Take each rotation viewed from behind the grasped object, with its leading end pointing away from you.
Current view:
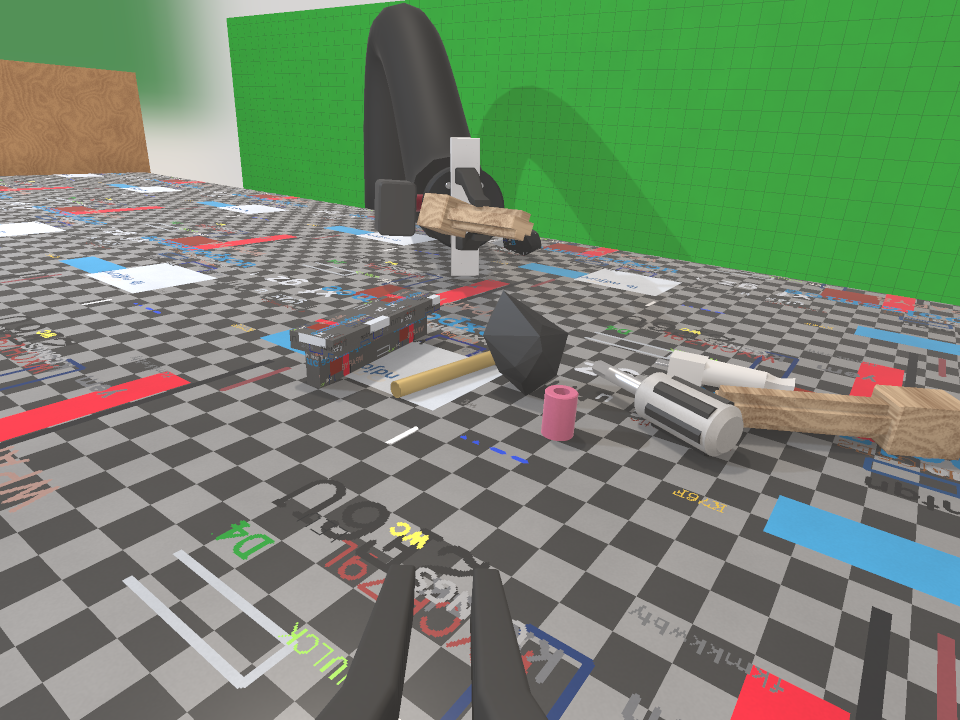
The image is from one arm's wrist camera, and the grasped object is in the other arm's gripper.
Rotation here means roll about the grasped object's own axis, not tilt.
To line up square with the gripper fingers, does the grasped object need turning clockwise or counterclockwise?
Clockwise
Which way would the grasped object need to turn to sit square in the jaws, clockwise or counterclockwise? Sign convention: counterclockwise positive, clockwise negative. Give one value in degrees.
-20
